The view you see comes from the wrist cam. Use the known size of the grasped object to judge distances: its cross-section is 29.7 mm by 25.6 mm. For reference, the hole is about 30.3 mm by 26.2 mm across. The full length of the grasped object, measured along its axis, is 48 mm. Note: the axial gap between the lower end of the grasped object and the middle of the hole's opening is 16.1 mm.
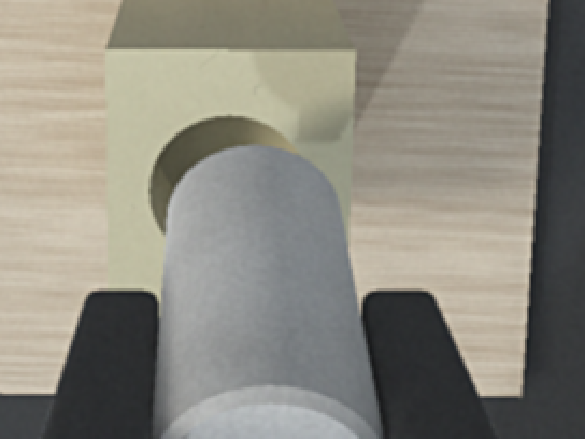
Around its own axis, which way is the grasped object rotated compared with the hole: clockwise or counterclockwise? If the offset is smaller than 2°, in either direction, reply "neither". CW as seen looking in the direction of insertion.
neither
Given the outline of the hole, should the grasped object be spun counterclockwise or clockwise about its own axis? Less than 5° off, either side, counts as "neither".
neither
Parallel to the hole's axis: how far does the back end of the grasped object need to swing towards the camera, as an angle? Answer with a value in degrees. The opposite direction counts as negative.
9
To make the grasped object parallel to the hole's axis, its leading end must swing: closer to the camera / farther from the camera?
farther
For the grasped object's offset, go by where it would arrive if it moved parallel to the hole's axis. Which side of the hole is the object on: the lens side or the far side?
the lens side
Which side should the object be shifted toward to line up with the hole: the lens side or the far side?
the far side
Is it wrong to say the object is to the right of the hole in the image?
No
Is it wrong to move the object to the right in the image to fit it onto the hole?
Yes
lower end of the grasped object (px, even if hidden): [254, 216]
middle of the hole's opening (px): [228, 191]
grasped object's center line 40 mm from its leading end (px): [265, 429]
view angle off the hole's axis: 25°
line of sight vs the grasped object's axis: 35°
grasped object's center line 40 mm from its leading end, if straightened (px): [268, 380]
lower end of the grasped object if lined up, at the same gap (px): [230, 238]
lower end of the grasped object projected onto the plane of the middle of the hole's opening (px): [250, 171]
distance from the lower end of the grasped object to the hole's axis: 4.9 mm
